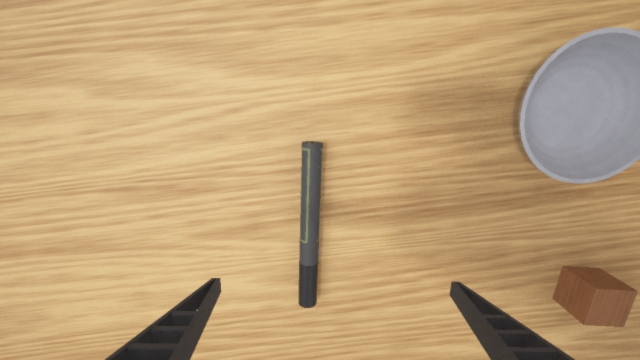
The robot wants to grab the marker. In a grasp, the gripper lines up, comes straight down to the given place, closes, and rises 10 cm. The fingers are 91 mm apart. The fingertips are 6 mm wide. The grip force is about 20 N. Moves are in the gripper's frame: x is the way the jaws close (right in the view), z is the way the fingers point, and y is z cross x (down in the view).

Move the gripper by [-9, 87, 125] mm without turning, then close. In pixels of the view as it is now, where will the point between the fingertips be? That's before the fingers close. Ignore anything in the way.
[312, 287]

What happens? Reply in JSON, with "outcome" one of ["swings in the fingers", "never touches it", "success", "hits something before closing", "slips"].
{"outcome": "success"}

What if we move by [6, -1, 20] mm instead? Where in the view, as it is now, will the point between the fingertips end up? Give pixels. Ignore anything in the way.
[346, 258]

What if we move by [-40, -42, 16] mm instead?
[239, 172]

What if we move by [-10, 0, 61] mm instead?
[312, 224]

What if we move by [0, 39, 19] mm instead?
[330, 333]
